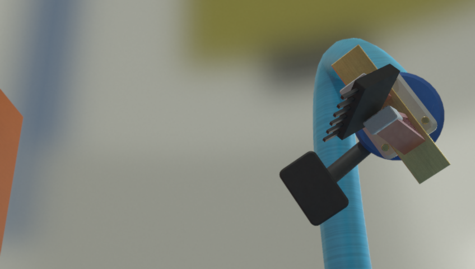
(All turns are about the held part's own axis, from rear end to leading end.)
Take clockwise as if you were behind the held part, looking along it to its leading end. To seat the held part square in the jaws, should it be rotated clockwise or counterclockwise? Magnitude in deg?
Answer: 18.9° counterclockwise
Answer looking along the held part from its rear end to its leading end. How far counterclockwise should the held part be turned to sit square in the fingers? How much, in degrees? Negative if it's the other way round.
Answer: 18.9
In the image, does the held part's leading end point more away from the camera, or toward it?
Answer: Toward
